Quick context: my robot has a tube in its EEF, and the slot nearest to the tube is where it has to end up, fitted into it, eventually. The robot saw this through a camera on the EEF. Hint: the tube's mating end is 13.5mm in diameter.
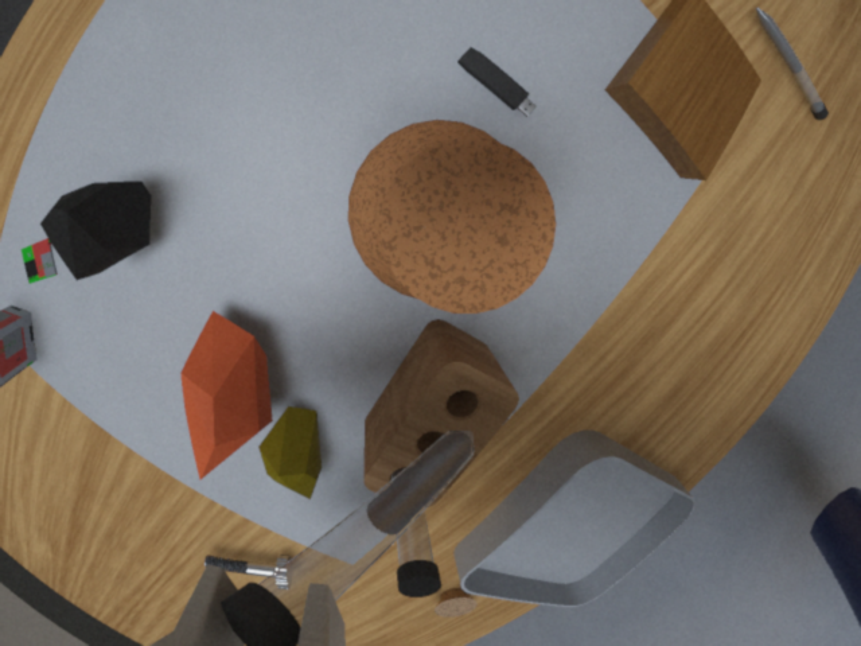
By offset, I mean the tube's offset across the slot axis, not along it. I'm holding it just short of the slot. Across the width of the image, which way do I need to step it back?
To the right.
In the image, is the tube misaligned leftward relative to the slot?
Yes
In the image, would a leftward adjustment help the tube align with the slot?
No
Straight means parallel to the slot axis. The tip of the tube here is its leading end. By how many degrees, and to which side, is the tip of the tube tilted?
28° to the right
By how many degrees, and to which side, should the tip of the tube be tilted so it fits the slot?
28° to the left
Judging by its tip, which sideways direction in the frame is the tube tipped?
Right
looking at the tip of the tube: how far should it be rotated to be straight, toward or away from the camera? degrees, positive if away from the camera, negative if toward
-24°
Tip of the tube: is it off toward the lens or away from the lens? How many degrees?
Away from the lens, 24°
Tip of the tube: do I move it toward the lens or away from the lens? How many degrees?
Toward the lens, 24°
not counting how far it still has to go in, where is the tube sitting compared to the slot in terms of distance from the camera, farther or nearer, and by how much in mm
farther, 1.5 mm
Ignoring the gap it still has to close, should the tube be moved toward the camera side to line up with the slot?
Yes
